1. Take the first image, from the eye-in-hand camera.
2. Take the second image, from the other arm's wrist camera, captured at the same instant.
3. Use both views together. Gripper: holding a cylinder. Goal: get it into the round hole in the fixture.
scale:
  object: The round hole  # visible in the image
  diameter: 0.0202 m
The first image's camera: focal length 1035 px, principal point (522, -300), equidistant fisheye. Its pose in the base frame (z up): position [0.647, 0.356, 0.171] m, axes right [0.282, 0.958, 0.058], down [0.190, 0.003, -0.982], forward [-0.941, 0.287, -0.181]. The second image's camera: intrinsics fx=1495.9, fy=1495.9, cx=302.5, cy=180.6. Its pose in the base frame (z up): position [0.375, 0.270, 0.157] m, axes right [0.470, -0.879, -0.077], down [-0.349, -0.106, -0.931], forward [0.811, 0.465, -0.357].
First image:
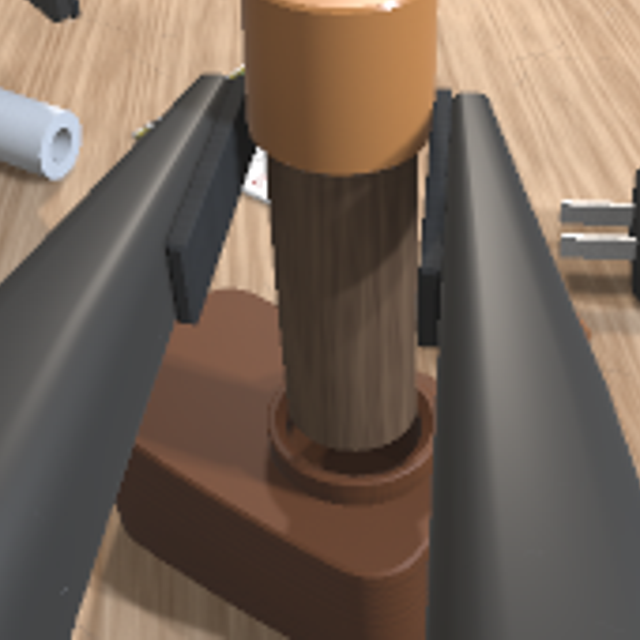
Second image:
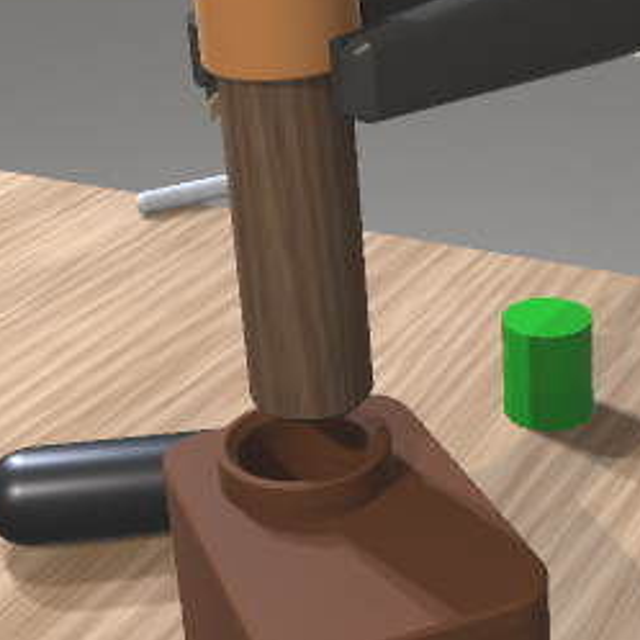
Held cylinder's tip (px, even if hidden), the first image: (352, 410)
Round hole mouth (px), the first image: (353, 418)
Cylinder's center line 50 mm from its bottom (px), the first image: (341, 141)
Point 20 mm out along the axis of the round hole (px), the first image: (349, 330)
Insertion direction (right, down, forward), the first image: [-0.06, 0.98, 0.18]
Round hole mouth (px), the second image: (303, 438)
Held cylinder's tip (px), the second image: (312, 397)
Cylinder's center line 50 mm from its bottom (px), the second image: (283, 76)
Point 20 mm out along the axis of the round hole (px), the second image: (292, 317)
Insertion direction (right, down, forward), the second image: [0.08, 0.93, 0.36]
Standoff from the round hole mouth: 5.5 mm
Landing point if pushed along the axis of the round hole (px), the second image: (315, 429)
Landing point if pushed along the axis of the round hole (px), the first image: (353, 433)
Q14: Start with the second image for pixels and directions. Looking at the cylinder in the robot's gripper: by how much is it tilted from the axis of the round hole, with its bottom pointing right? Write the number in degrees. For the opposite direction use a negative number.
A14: 0.3
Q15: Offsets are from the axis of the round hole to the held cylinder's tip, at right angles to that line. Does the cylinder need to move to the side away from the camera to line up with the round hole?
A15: No
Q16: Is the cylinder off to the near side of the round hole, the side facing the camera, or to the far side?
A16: far
